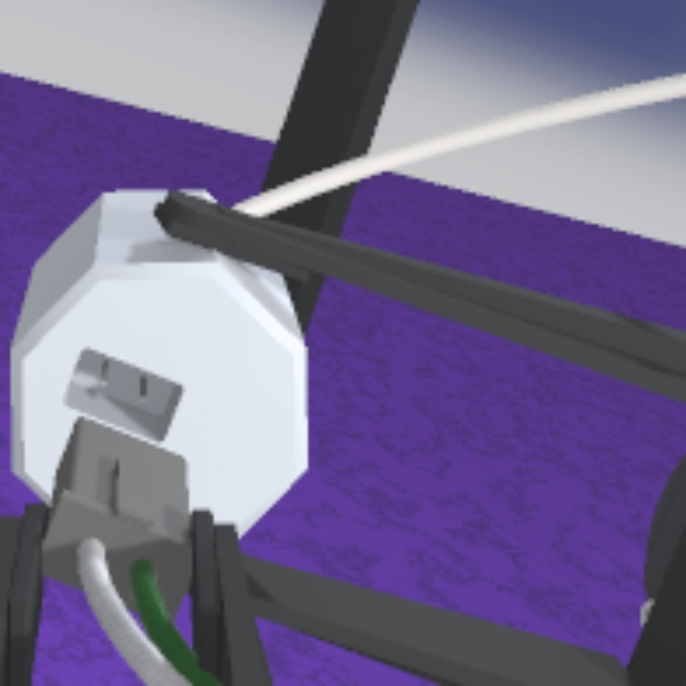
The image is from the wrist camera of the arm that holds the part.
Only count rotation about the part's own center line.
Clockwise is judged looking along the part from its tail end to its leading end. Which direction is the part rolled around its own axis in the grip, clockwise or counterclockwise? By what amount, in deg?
clockwise, 20.3°
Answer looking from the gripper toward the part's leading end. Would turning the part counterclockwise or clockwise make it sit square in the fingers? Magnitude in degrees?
counterclockwise, 20.3°
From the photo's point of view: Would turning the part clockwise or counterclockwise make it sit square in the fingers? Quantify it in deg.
counterclockwise, 20.3°
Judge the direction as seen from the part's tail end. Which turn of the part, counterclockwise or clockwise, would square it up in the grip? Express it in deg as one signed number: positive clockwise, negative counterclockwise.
-20.3
